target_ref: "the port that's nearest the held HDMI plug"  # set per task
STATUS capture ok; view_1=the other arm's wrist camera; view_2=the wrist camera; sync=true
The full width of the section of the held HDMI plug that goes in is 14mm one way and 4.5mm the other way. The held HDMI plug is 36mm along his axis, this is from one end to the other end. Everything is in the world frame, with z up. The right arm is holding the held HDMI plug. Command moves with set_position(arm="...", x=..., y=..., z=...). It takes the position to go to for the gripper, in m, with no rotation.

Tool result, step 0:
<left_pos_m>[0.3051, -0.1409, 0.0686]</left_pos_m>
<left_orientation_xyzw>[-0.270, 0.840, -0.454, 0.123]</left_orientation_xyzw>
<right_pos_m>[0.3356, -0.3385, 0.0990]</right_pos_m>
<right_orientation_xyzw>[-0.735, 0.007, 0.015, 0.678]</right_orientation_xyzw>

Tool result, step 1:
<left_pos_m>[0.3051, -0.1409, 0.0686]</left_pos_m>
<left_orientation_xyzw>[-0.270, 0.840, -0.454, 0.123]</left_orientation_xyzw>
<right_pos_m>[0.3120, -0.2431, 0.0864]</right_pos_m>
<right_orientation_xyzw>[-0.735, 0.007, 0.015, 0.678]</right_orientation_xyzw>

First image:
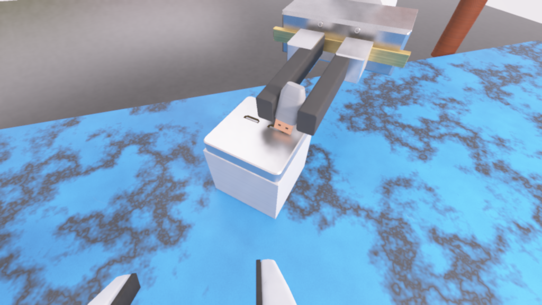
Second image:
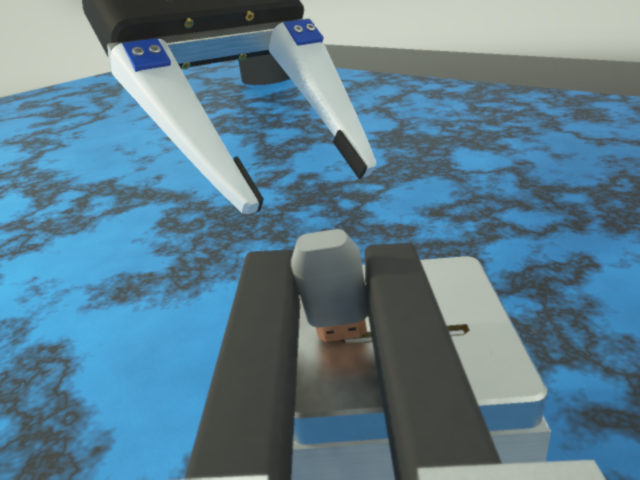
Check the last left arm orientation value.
[-0.270, 0.840, -0.454, 0.123]
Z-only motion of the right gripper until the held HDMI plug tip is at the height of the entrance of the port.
set_position(arm="right", x=0.3120, y=-0.2431, z=0.0849)
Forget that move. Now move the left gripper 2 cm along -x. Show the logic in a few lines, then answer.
Now at [0.3051, -0.1409, 0.0686]
Move by [-0.0200, 0.0000, 0.0000]
x: 0.3051 - 0.0200 = 0.2851
y: -0.1409 + 0.0000 = -0.1409
z: 0.0686 + 0.0000 = 0.0686
Answer: set_position(arm="left", x=0.2851, y=-0.1409, z=0.0686)
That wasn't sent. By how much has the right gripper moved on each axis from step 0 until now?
[-0.0236, 0.0954, -0.0126]
